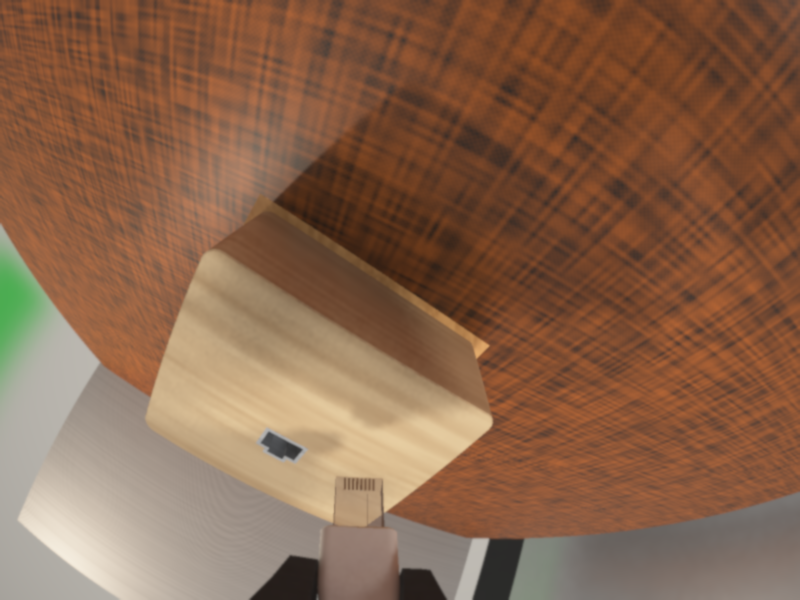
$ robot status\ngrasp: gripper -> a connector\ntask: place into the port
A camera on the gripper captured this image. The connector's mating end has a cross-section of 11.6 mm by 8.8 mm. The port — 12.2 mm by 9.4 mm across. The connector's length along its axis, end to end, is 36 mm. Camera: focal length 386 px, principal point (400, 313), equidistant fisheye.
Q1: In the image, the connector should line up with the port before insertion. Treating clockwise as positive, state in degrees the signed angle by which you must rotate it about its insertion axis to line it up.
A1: +29°

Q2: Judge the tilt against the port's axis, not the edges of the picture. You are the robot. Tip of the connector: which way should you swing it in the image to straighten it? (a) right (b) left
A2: a

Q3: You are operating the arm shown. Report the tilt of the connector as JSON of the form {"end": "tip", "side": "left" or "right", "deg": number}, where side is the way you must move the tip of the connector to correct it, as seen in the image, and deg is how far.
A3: {"end": "tip", "side": "right", "deg": 5}

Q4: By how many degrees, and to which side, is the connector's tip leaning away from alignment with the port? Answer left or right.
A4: 5 degrees, left

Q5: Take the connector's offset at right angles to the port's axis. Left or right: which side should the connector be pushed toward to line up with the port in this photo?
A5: left

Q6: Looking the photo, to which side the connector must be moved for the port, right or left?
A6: Left

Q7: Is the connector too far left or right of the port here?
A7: right

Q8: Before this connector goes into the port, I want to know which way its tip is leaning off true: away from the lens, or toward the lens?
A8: Toward the lens

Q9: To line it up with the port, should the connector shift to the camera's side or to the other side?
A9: the other side
